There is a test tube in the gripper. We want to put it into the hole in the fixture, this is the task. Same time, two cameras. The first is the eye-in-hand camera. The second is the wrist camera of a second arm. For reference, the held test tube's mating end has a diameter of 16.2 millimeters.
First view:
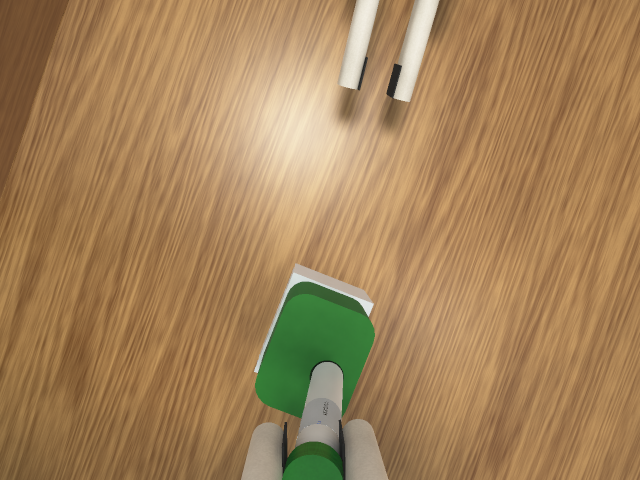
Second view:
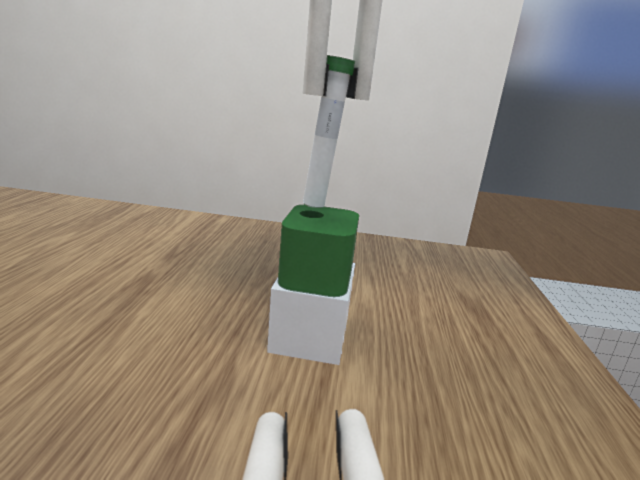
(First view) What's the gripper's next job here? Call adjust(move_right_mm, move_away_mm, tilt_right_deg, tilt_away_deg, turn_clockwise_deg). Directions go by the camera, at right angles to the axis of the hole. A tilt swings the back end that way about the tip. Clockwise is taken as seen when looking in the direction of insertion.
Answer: adjust(-0.5, 3.1, 5, 1, 0)
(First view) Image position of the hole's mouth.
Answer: (326, 377)
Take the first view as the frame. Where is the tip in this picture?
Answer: (327, 376)
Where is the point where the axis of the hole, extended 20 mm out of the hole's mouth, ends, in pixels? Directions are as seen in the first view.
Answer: (328, 391)
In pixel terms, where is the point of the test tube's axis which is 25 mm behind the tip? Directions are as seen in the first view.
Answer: (325, 394)
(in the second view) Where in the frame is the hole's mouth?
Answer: (311, 214)
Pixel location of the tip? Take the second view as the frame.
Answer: (313, 204)
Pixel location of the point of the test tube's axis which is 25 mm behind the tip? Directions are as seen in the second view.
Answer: (319, 171)
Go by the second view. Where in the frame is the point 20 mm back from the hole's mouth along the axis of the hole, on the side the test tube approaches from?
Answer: (314, 188)
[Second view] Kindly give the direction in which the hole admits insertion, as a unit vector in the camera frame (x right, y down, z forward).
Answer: [-0.10, 0.93, 0.36]
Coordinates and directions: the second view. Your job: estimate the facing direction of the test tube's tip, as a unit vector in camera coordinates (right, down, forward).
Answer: [-0.18, 0.92, 0.34]
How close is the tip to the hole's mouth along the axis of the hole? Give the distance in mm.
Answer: 8.2 mm
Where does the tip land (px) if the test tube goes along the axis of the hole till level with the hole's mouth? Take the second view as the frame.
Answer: (312, 215)
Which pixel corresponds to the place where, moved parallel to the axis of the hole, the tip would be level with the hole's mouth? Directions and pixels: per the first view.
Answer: (326, 371)
